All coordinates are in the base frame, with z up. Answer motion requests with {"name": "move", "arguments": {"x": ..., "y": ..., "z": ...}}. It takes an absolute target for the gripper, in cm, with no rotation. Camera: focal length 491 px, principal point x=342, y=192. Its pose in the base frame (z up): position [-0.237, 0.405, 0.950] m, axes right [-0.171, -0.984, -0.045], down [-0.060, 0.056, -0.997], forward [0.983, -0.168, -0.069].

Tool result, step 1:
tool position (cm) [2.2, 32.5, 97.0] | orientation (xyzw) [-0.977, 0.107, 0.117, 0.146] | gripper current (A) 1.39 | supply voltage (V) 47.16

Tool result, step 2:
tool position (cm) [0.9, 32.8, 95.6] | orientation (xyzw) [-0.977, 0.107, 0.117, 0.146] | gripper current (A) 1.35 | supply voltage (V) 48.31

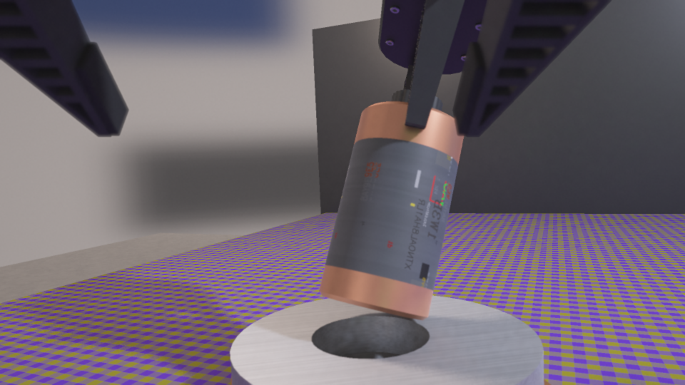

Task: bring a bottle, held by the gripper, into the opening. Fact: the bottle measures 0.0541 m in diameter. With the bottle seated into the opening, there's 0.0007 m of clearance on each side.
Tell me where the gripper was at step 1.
[2.2, 32.5, 97.0]
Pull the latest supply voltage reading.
48.31 V
